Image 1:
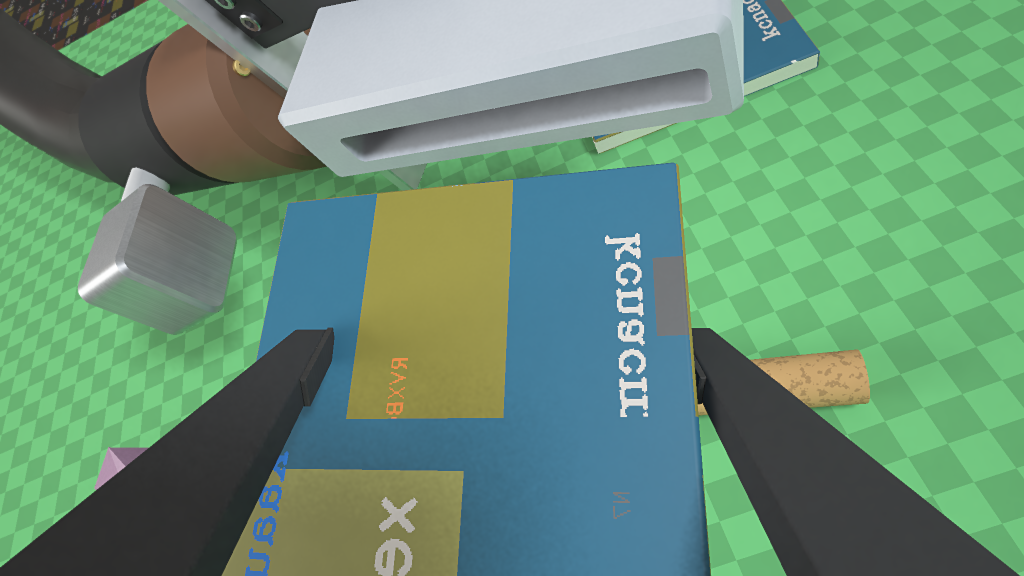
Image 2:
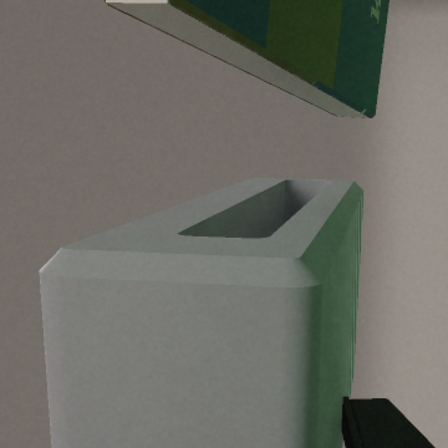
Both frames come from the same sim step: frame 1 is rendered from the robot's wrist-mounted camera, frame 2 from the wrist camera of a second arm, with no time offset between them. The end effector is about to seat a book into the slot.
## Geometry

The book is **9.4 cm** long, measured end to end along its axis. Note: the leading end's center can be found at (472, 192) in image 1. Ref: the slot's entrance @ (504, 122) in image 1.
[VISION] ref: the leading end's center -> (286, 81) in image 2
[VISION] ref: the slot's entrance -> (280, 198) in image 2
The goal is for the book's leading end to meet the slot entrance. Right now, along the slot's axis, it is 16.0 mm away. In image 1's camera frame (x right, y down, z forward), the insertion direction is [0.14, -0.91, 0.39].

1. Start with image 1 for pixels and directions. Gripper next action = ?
Swing the book's back end 6° left, pivoting on its leading end. Roll it 11° counterclockwise, as seen from its back end. Shift the book 3.7 mm right and 3.8 mm toward the camera. Then push it straight in.
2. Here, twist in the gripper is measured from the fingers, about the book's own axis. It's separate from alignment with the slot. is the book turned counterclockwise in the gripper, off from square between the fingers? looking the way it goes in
yes
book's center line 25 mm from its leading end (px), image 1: (464, 306)
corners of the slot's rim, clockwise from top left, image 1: (337, 139), (706, 66), (713, 101), (361, 162)
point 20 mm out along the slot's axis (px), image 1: (489, 203)
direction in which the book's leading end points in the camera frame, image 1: [0.04, -0.92, 0.38]
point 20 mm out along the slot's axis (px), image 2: (283, 52)
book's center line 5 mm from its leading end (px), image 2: (290, 42)
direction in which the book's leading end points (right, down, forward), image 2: [-0.09, 0.97, 0.22]
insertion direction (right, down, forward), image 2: [-0.01, 0.96, 0.29]
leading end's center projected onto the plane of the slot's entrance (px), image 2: (283, 202)
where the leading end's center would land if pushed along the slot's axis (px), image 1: (485, 130)
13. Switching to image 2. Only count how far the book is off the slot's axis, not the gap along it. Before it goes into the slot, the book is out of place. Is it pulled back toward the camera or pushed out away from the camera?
Pulled back
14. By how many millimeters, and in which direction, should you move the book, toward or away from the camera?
5.3 mm away from the camera
